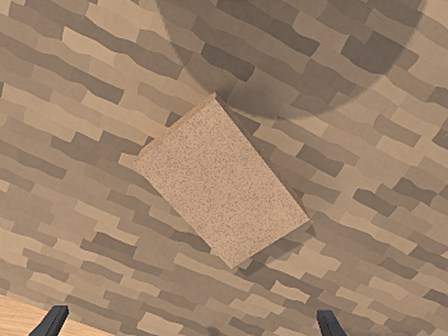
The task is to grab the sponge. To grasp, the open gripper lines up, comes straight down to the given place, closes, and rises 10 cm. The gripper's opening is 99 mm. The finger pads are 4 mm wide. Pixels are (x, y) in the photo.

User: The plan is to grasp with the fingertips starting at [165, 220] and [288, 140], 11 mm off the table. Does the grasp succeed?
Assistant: Yes
